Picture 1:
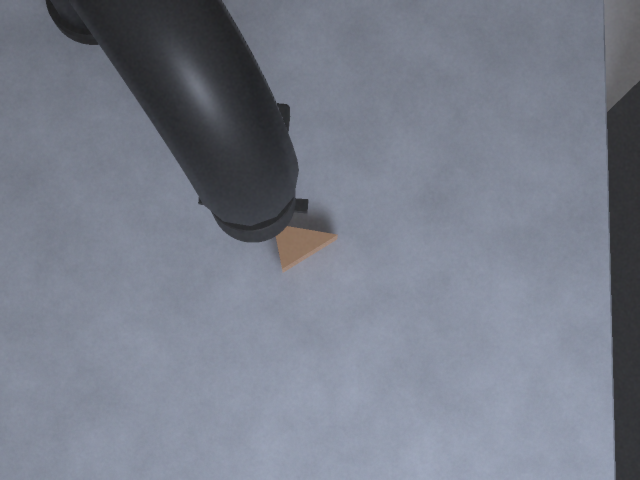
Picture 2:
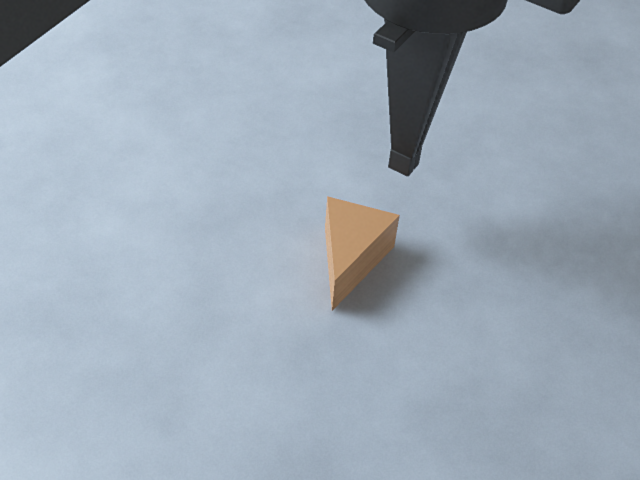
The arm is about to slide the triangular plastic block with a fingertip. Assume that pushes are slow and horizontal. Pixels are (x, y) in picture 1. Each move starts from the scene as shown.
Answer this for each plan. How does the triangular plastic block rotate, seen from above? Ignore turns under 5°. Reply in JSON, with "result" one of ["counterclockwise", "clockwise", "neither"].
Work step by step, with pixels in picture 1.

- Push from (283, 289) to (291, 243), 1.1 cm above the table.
Center of mass: (297, 244)
Looking along the push, its line passes 0.7 cm left of the center of mass.
Pushing on the left turns it clockwise.
Answer: {"result": "clockwise"}

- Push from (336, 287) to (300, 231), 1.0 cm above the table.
Center of mass: (297, 244)
Looking along the push, its line passes 1.0 cm right of the center of mass.
Pushing on the right turns it counterclockwise.
Answer: {"result": "counterclockwise"}
